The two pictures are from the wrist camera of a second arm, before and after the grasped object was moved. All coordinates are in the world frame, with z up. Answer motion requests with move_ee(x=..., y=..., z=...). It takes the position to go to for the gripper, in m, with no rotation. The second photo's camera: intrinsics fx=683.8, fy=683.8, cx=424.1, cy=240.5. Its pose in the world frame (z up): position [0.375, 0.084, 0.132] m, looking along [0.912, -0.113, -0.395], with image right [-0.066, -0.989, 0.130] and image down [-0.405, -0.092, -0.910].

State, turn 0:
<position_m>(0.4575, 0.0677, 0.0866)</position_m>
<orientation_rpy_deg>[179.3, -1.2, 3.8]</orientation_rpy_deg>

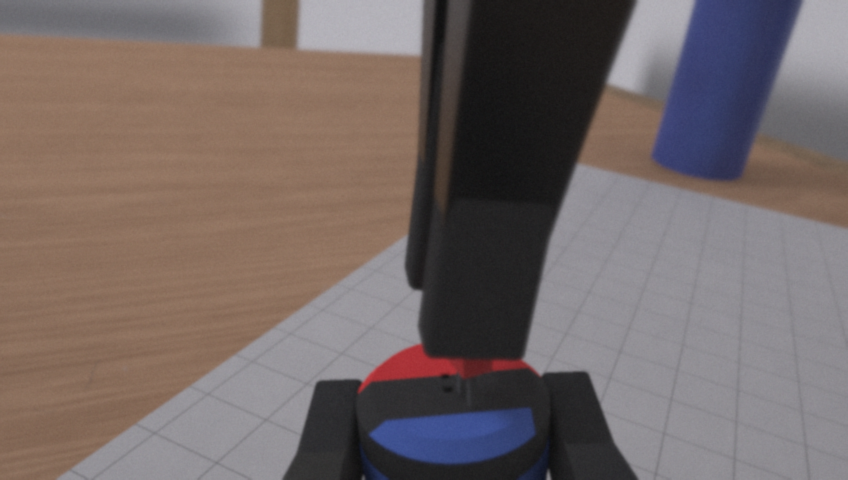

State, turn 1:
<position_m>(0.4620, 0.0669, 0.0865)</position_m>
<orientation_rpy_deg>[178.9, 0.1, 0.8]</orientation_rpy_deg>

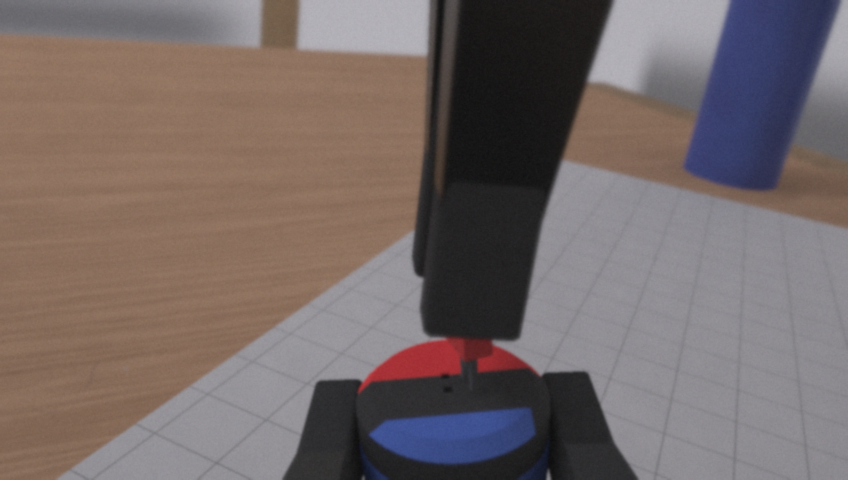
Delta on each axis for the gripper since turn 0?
(0.0045, -0.0008, -0.0001)
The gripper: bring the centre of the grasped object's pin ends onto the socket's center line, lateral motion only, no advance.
move_ee(x=0.4632, y=0.0702, z=0.0859)
